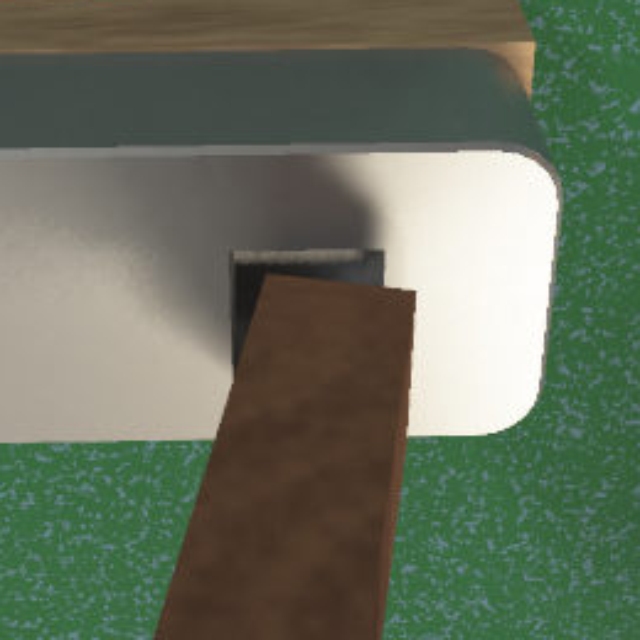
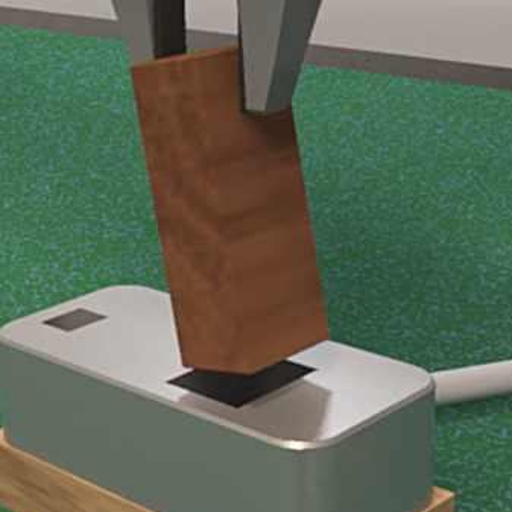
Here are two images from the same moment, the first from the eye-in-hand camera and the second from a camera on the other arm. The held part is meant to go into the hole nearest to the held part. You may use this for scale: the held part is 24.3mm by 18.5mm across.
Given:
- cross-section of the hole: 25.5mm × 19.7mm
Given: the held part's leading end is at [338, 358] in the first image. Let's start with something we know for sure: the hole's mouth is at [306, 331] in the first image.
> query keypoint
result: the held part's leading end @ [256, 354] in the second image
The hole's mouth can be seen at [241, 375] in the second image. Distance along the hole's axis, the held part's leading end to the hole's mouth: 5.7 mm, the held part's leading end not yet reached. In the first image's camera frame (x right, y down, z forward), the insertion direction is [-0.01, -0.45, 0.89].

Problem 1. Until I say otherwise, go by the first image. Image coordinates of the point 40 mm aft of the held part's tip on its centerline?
[284, 616]
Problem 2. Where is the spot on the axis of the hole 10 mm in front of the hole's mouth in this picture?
[309, 383]
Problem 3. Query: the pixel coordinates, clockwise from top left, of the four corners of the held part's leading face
[270, 274], [413, 290], [404, 438], [269, 420]
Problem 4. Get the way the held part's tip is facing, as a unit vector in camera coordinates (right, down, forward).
[0.18, -0.44, 0.88]
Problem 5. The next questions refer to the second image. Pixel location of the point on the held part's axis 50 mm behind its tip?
[215, 110]
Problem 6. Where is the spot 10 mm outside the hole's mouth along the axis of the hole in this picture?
[240, 330]
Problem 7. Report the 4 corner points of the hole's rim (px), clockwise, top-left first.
[164, 382], [245, 346], [318, 369], [237, 408]
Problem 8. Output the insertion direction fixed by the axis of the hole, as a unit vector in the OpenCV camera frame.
[0.05, 0.96, 0.27]
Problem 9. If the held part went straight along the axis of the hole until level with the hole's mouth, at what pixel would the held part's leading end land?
[256, 380]
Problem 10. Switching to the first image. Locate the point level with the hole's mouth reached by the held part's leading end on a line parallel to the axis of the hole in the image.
[336, 329]
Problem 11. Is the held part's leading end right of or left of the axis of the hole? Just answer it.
Right
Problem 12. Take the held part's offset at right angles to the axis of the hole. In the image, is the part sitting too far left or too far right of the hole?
Right
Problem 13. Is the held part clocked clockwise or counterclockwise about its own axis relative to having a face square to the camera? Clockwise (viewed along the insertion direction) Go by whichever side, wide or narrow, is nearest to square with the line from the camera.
Counterclockwise
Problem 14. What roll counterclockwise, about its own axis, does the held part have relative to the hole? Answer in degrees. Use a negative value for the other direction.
-1
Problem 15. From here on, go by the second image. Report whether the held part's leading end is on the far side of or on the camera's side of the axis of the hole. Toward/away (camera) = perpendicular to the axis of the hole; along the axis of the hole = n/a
Camera's side
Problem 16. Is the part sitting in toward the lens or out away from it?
in
